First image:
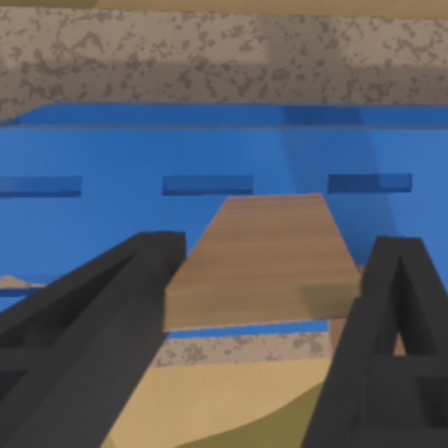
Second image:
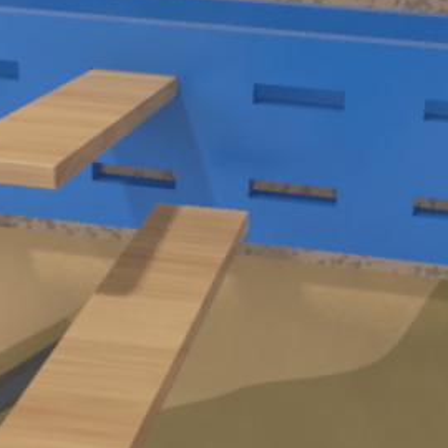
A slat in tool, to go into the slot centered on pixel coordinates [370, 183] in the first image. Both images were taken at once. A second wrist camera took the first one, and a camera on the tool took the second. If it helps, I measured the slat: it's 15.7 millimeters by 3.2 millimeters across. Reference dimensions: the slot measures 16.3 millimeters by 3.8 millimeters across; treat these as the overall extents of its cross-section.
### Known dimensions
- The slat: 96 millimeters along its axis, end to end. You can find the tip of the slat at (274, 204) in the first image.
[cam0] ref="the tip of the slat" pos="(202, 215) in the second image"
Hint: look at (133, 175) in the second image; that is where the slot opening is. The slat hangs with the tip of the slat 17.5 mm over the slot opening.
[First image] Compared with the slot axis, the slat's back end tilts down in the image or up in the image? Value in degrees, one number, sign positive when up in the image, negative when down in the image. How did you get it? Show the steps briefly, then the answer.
Tip at (274, 204)
50 mm back along its center line: (271, 238)
If it were straight, that would be at (264, 287)
The difference has a component of 47.4 px up in the image
At about 7.99 px/mm, that's 47.4 / 7.99 = 5.9 mm
Its back end leans asin(5.9 / 50) = 7° that way, so its tip points down in the image
Answer: 7
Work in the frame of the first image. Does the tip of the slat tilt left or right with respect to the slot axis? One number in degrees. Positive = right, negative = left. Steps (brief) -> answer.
Tip at (274, 204)
50 mm back along its center line: (271, 238)
If it were straight, that would be at (264, 287)
The difference has a component of 6.2 px right
At about 8.25 px/mm, that's 6.2 / 8.25 = 0.8 mm
Its back end leans asin(0.8 / 50) = 1° that way, so its tip points left
Answer: -1
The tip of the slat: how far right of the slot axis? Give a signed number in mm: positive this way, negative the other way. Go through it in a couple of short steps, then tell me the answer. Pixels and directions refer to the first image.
Tip at (274, 204), slot at (370, 183)
Gap along the axis ≈ 17.5 mm
Pushed straight in, it lands at (276, 185)
Its miss has a component of 93.7 px left
Scale that way ≈ 5.31 px/mm
Offset = 93.7 / 5.31 = 17.6 mm
Answer: -17.6
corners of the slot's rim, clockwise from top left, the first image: (328, 174), (412, 173), (411, 192), (327, 193)
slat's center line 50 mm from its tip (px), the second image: (101, 387)
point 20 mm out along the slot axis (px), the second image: (97, 209)
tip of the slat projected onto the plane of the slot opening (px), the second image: (225, 184)
